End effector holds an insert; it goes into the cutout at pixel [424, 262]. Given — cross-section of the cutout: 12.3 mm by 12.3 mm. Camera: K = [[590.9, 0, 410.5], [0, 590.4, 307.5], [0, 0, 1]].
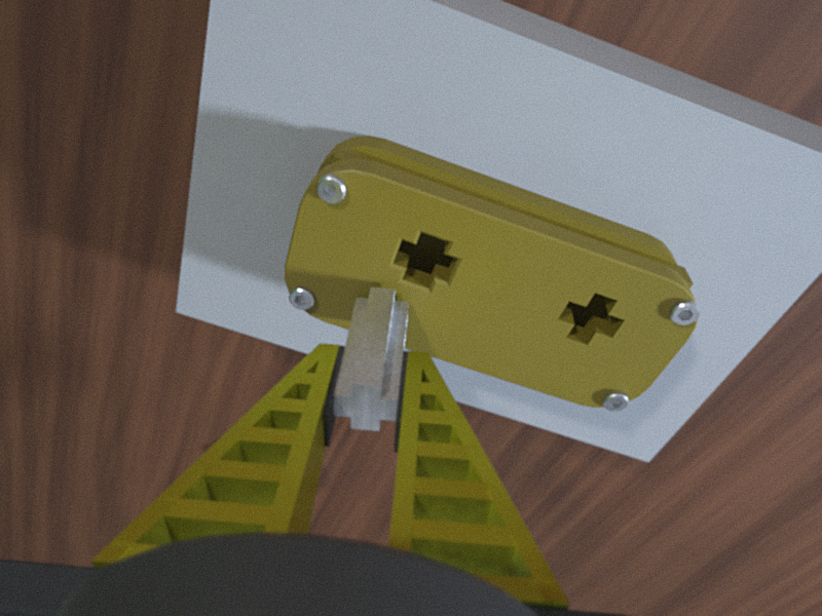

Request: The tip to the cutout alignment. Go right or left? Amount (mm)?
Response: Right, 6.9 mm
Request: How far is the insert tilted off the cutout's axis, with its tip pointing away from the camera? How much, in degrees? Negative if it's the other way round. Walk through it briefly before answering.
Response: Tip at (382, 309)
20 mm back along its center line: (371, 371)
If it were straight, that would be at (367, 370)
The difference has a component of 0.5 px away from the camera
At about 3.87 px/mm, that's 0.5 / 3.87 = 0.1 mm
Its rear end leans asin(0.1 / 20) = 0° that way
Answer: 0
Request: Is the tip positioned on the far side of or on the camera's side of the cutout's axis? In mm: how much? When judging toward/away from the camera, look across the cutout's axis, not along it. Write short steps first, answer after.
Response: Tip at (382, 309), cutout at (424, 262)
Gap along the axis ≈ 1.7 mm
Pushed straight in, it lands at (383, 304)
Its miss has a component of 49.3 px away from the camera
Scale that way ≈ 3.87 px/mm
Offset = 49.3 / 3.87 = 12.7 mm
Answer: Far side, 12.7 mm
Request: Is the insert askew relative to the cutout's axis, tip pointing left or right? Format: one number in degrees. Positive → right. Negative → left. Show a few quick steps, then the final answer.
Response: Tip at (382, 309)
20 mm back along its center line: (371, 371)
If it were straight, that would be at (367, 370)
The difference has a component of 4.9 px right
At about 5.24 px/mm, that's 4.9 / 5.24 = 0.9 mm
Its rear end leans asin(0.9 / 20) = 3° that way, so its tip points left
Answer: -3
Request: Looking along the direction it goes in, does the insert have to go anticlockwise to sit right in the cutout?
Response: No
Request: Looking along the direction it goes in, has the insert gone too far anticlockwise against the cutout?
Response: Yes
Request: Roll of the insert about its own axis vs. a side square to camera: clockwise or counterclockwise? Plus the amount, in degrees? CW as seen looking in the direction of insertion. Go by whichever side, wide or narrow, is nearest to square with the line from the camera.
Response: Counterclockwise, 6°
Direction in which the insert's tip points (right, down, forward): [0.06, -0.59, 0.80]
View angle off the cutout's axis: 32°
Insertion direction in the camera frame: [0.10, -0.58, 0.81]
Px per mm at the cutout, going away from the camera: 4.1
